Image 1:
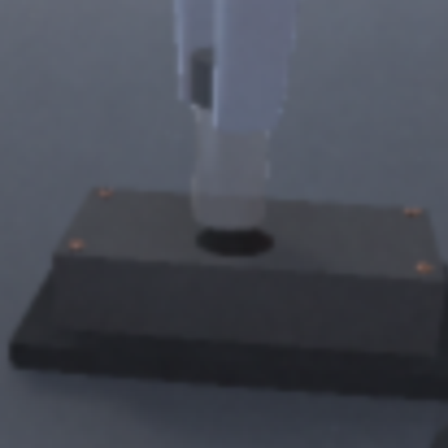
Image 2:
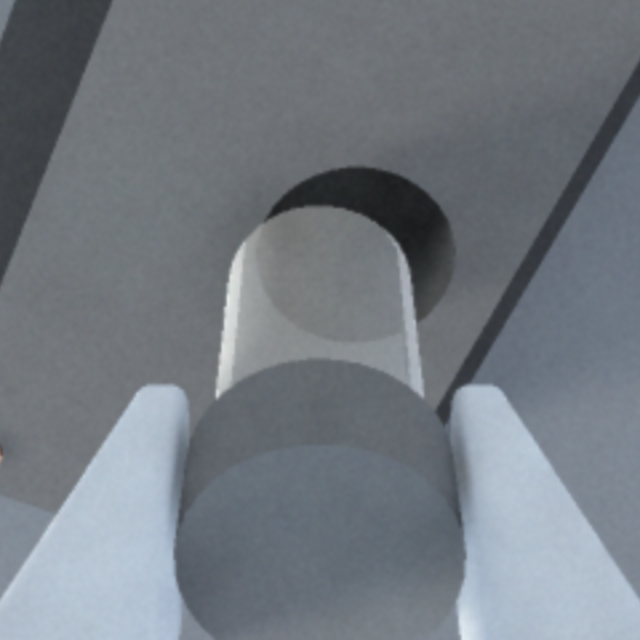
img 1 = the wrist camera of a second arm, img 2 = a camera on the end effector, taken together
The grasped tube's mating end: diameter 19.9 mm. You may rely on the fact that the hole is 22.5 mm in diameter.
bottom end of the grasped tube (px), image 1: (228, 219)
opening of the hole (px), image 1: (234, 240)
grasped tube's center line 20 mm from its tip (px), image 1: (231, 151)
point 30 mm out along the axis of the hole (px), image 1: (239, 138)
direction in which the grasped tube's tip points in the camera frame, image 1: [-0.02, 0.91, 0.41]
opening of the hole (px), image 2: (355, 257)
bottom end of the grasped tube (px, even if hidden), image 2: (319, 283)
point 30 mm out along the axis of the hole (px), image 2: (362, 407)
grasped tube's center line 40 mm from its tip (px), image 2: (319, 510)
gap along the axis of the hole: 5.0 mm
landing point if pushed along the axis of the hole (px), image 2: (319, 261)
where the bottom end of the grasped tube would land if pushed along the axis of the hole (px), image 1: (228, 235)
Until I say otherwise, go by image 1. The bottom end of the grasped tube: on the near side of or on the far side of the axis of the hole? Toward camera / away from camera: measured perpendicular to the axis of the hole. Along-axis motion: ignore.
far side
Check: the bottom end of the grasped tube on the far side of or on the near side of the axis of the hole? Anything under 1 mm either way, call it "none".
far side
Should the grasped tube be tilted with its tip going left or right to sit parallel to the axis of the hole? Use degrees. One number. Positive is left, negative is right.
0.0
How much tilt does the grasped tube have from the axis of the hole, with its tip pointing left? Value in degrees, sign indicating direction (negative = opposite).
0.0
